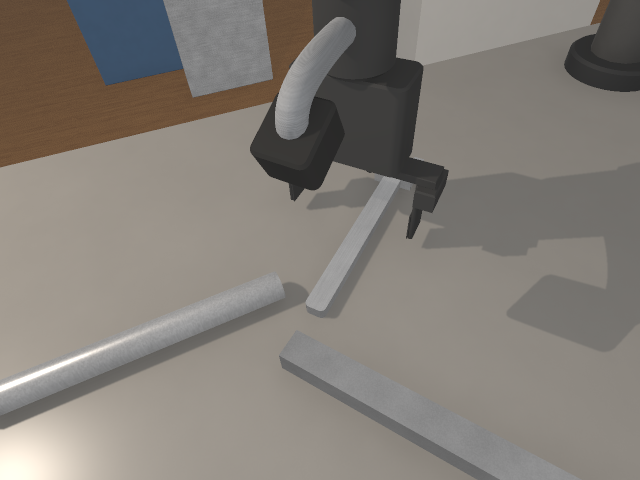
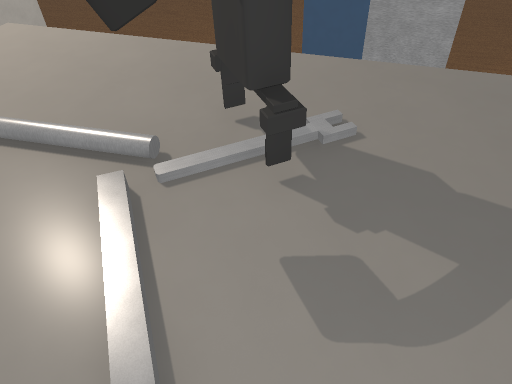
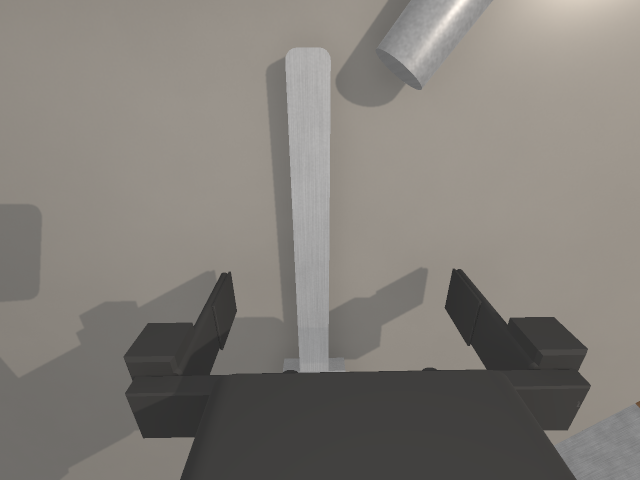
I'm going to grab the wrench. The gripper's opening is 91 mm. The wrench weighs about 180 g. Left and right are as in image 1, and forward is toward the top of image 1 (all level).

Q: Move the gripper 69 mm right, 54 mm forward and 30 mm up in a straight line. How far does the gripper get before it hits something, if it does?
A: All the way
